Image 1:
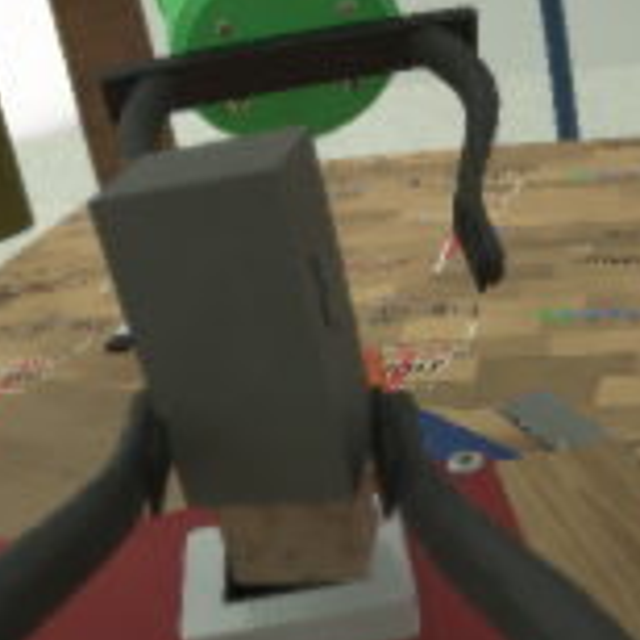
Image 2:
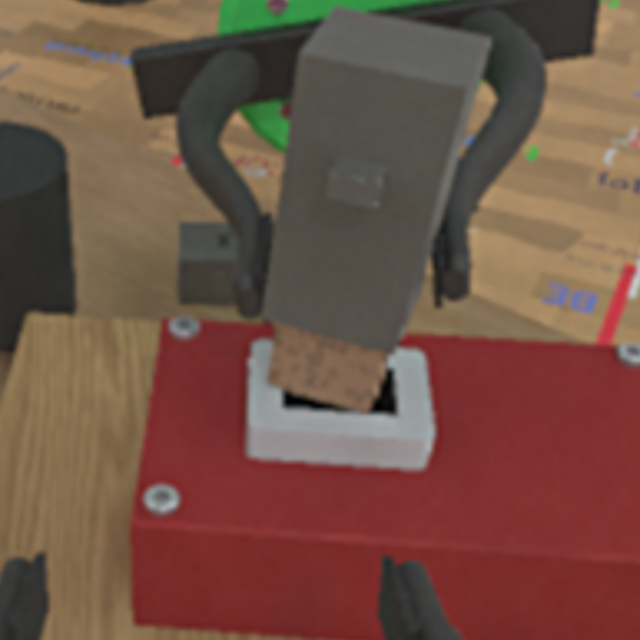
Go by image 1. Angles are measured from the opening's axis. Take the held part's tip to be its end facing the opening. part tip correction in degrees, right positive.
-2
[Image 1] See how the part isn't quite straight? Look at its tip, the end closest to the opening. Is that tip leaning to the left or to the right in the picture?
Right
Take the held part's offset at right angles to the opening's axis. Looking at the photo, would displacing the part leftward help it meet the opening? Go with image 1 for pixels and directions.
Yes
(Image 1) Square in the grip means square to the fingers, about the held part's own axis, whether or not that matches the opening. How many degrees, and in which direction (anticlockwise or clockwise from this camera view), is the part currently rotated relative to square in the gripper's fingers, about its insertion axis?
14°, clockwise
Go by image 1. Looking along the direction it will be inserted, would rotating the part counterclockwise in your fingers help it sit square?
Yes
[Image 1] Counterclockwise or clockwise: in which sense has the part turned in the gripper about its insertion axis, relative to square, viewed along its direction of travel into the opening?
Clockwise
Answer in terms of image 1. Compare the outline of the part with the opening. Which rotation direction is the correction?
Counterclockwise
